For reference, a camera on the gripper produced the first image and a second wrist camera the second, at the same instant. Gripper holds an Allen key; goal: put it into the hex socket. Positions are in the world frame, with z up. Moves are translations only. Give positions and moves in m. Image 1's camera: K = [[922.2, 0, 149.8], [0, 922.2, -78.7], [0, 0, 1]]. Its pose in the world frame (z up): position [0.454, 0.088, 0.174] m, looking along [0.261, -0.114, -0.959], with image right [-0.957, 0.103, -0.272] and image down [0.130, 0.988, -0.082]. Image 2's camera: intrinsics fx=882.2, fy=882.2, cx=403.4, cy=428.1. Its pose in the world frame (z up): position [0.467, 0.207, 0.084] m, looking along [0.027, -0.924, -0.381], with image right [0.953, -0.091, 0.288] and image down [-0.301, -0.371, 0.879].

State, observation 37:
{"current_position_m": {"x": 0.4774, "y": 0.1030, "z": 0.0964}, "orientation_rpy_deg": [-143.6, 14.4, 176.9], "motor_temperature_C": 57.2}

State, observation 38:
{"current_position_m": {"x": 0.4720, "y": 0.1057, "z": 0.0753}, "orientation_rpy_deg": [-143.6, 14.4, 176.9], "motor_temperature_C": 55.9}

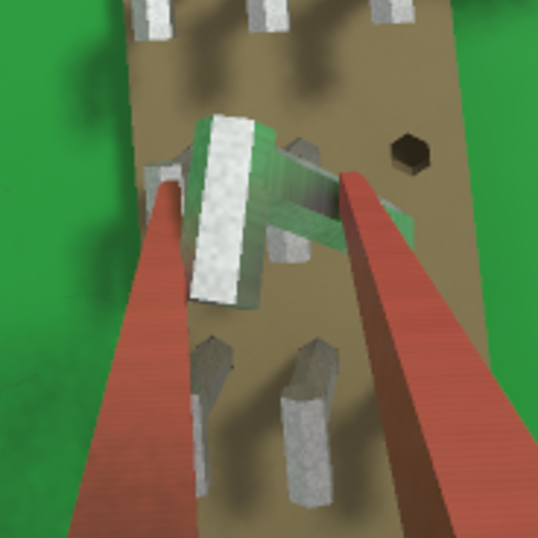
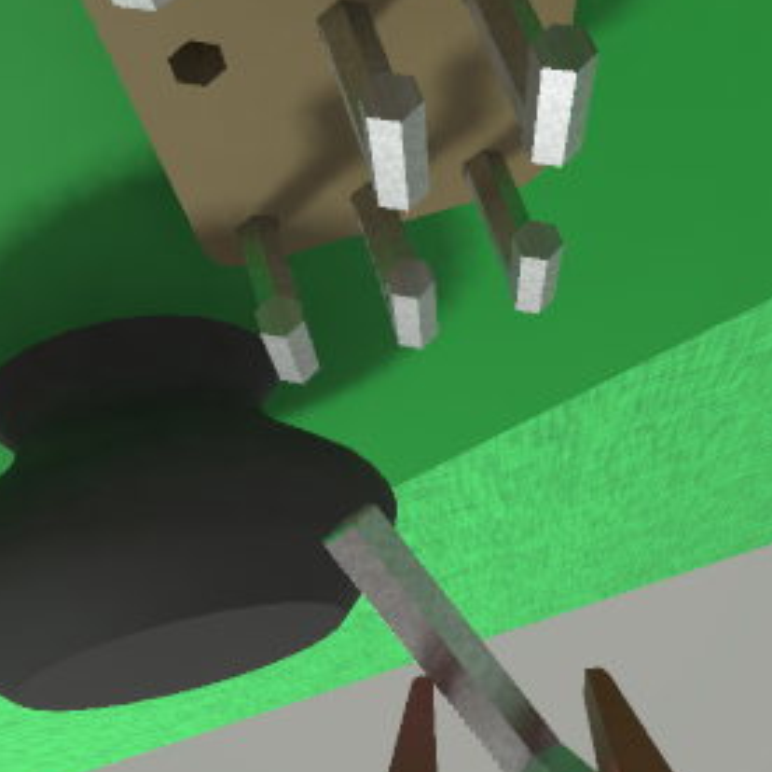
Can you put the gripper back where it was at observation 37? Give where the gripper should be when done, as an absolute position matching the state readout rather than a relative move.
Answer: {"x": 0.4774, "y": 0.1030, "z": 0.0964}
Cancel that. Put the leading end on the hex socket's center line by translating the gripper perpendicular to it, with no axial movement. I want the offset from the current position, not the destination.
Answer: {"x": -0.0022, "y": 0.0013, "z": 0.0000}
